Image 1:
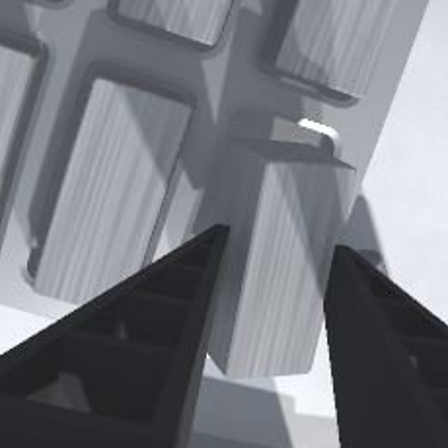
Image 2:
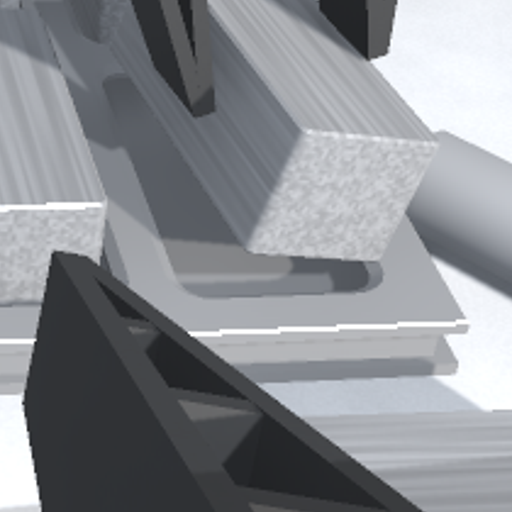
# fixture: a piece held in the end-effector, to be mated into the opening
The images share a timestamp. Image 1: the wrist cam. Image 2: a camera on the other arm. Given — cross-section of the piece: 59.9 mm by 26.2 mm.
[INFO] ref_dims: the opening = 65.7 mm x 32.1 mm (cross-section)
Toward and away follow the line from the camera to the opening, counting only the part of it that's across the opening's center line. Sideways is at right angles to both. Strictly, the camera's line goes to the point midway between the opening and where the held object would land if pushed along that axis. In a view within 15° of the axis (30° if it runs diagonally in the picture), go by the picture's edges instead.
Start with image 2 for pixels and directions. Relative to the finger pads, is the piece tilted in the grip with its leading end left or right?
left
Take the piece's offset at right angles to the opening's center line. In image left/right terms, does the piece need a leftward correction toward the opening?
Yes
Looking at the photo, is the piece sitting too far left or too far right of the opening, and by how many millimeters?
Too far right, 1 mm
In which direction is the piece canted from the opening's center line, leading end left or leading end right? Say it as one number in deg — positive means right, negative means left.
-13
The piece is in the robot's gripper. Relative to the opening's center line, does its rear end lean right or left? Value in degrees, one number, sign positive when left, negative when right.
-13
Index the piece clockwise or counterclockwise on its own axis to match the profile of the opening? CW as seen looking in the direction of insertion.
clockwise
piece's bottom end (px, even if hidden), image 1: (252, 242)
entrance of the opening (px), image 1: (250, 229)
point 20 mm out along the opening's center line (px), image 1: (264, 252)
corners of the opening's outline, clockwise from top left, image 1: (236, 103), (340, 138), (264, 341), (163, 316)
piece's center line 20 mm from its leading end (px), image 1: (284, 271)
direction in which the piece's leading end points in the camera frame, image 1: [-0.46, -0.27, 0.85]
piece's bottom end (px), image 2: (235, 148)
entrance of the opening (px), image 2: (227, 167)
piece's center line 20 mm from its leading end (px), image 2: (280, 52)
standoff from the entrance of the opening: 6 mm
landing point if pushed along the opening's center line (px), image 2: (231, 175)
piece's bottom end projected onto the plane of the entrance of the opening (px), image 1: (248, 236)
